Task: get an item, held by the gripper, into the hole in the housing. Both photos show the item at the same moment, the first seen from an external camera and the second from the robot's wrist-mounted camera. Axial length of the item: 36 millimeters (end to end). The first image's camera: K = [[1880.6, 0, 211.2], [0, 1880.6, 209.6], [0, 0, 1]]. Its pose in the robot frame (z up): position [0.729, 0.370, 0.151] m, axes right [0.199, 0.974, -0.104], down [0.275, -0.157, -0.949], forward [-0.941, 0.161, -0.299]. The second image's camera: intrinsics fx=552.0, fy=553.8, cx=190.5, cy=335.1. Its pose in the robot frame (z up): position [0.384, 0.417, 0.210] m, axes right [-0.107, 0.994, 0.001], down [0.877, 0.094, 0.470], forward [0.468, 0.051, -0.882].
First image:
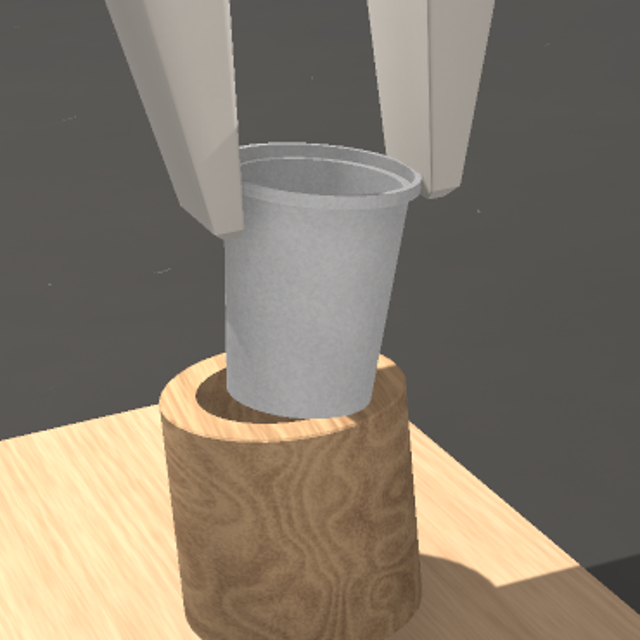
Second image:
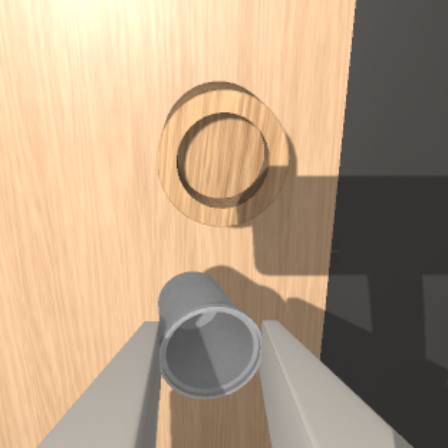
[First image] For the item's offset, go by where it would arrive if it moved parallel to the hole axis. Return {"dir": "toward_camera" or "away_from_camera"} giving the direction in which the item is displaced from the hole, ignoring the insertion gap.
{"dir": "toward_camera"}
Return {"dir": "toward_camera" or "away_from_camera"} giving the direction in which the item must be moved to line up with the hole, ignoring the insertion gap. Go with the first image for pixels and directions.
{"dir": "away_from_camera"}
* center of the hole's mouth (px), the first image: [281, 387]
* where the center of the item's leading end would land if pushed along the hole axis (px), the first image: [308, 495]
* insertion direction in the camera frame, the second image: [0.00, -0.47, 0.88]
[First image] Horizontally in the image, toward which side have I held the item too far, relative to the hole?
The right.
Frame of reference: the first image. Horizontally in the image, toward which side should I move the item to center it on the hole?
The left.
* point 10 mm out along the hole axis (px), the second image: [224, 168]
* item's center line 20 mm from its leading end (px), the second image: [201, 329]
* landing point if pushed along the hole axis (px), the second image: [190, 281]
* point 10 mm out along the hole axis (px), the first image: [276, 336]
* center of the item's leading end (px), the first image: [298, 391]
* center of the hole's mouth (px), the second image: [222, 162]
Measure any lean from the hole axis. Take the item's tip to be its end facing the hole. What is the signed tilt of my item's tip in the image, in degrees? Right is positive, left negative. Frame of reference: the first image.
-10°
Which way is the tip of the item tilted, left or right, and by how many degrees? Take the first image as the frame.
Left, 10 degrees
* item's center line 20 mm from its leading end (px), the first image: [309, 269]
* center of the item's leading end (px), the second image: [190, 301]
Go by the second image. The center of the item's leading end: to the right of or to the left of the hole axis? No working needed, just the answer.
left
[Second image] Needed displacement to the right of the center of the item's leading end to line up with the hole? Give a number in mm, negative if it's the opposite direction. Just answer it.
+15.0
